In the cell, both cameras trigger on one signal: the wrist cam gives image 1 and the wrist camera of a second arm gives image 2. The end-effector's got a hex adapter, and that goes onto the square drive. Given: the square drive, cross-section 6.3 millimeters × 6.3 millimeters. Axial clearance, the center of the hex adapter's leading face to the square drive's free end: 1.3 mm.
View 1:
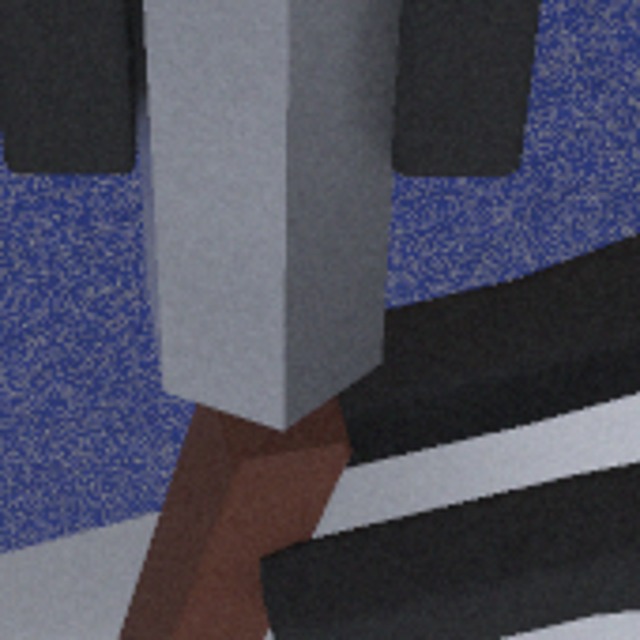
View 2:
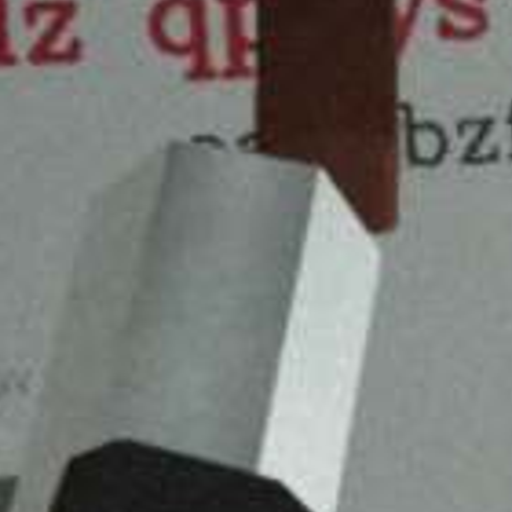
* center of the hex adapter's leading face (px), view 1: (263, 328)
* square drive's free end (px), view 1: (281, 406)
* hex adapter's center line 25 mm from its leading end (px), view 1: (263, 15)
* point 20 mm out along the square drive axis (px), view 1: (352, 226)
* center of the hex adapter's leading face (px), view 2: (238, 220)
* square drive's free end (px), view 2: (327, 195)
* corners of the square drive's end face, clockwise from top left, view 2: (265, 154), (388, 154), (386, 234), (267, 235)
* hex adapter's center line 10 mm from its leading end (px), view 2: (194, 416)
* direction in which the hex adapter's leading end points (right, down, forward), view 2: [0.15, -0.78, 0.60]
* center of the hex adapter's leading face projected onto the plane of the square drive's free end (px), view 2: (238, 198)
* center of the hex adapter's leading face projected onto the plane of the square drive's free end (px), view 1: (259, 339)
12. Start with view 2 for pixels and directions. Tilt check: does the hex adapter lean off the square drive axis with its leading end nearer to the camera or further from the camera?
nearer
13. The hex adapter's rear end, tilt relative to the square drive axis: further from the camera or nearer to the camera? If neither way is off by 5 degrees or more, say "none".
further
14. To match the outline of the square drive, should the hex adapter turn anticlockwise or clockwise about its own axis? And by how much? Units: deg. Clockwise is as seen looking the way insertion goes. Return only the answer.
anticlockwise, 6.1 degrees
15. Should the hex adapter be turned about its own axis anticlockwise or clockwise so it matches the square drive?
anticlockwise
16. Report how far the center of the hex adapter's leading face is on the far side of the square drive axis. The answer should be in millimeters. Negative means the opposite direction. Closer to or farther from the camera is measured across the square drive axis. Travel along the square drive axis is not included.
0.2
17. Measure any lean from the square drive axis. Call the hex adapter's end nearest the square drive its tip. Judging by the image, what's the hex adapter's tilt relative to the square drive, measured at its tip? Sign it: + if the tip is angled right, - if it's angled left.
9.4°
